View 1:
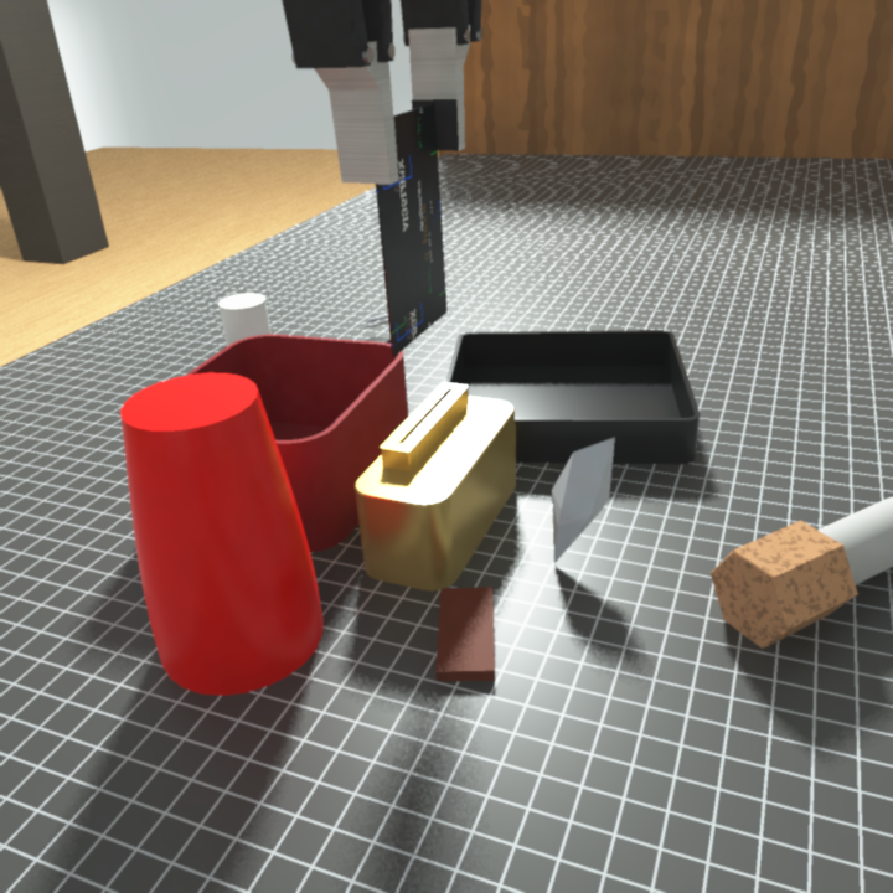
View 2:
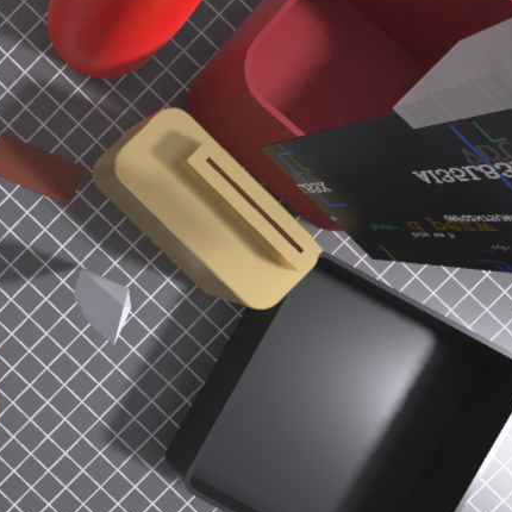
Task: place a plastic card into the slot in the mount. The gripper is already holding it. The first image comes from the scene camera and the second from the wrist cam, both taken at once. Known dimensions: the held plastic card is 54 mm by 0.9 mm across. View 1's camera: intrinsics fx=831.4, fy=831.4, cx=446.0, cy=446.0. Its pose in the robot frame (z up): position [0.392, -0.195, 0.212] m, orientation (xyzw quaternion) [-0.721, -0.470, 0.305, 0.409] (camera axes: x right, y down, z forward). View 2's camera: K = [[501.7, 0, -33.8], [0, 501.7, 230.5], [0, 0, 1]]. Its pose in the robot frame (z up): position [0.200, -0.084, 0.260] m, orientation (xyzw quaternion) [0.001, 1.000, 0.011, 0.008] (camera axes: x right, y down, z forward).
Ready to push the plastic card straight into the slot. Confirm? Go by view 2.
Yes. It's lined up and straight, so guide it straight in.
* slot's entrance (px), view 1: (427, 414)
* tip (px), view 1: (421, 333)
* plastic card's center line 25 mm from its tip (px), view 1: (416, 274)
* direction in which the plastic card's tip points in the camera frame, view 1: [0.06, 0.88, 0.47]
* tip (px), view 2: (316, 202)
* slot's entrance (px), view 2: (254, 205)
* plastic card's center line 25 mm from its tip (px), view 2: (376, 199)
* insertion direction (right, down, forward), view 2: [0.02, -0.02, 1.00]
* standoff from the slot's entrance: 37.4 mm
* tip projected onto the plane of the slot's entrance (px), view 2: (255, 205)
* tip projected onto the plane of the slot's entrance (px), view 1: (427, 414)
